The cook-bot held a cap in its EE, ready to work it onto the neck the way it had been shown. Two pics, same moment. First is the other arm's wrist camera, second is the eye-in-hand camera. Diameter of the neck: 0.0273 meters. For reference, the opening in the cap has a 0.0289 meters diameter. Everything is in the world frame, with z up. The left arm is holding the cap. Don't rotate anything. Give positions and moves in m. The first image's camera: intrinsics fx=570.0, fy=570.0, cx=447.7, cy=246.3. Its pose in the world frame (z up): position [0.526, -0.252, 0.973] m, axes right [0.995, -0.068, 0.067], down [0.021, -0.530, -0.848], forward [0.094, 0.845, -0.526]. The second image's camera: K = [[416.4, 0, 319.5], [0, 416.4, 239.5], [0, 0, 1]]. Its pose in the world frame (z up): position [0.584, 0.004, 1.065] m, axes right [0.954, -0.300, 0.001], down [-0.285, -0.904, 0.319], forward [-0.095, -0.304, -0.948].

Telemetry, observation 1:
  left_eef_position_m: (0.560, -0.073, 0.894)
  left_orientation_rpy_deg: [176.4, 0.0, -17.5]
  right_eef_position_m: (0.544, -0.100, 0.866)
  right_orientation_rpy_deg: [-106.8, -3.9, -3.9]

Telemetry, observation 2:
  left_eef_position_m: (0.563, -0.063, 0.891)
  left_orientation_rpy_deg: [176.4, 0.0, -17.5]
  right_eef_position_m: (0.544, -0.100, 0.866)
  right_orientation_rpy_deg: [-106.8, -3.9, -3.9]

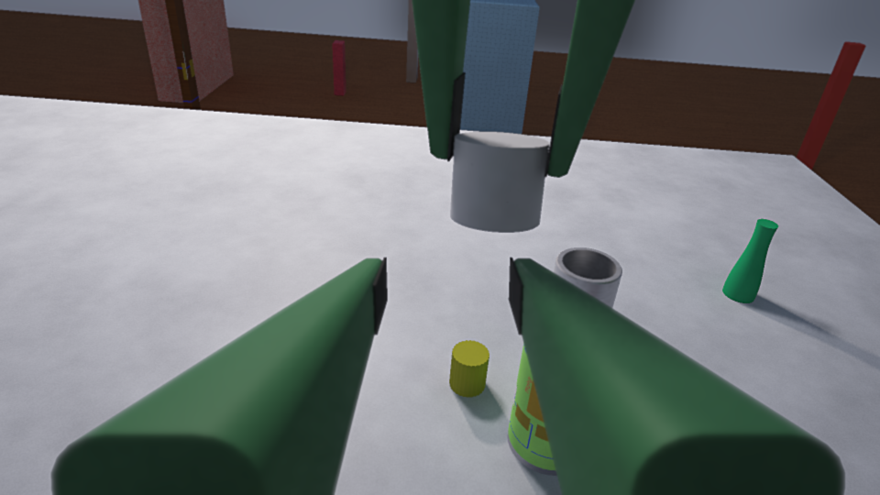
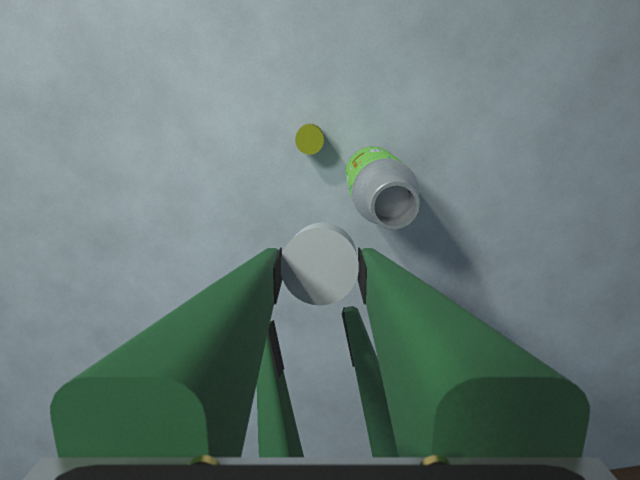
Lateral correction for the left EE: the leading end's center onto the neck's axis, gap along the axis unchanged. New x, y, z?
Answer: (0.606, -0.056, 0.891)
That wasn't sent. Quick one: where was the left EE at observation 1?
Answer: (0.560, -0.073, 0.894)
